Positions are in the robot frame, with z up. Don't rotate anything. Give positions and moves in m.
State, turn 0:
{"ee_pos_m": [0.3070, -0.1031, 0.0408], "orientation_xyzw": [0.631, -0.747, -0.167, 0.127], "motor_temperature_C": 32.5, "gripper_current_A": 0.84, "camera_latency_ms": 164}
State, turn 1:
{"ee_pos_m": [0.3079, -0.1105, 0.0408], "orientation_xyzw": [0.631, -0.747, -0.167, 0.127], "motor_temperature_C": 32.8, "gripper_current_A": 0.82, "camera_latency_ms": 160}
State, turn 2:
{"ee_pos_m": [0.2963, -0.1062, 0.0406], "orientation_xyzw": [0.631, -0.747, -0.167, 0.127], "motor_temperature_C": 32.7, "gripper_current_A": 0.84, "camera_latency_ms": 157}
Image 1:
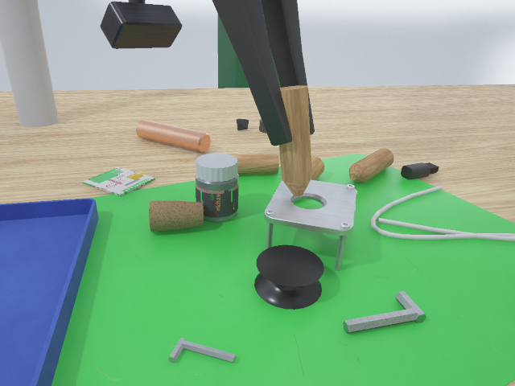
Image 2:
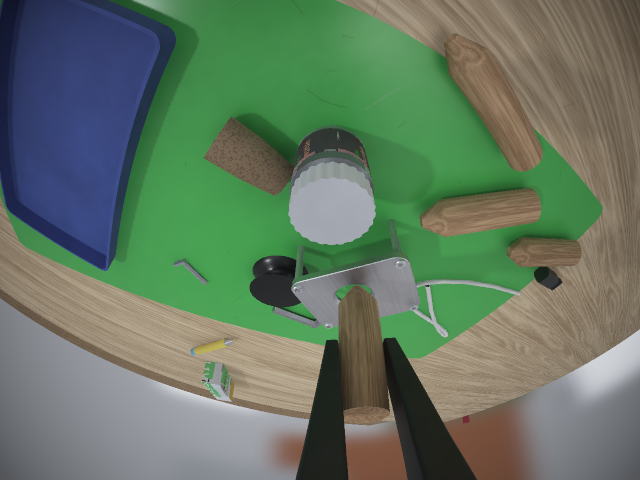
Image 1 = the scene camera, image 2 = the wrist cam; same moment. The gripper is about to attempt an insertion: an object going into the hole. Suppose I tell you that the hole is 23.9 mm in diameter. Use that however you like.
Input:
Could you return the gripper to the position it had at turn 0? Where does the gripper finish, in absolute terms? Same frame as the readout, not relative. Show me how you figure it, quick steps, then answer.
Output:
Now at [0.2963, -0.1062, 0.0406]
Move by [0.0107, 0.0031, 0.0002]
x: 0.2963 + 0.0107 = 0.3070
y: -0.1062 + 0.0031 = -0.1031
z: 0.0406 + 0.0002 = 0.0408
Final answer: [0.3070, -0.1031, 0.0408]
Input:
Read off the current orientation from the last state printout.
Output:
[0.631, -0.747, -0.167, 0.127]
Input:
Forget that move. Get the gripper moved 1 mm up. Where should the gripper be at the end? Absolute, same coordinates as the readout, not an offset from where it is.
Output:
[0.2963, -0.1062, 0.0416]
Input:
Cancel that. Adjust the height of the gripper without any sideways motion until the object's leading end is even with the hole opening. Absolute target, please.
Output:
[0.2963, -0.1062, 0.0389]
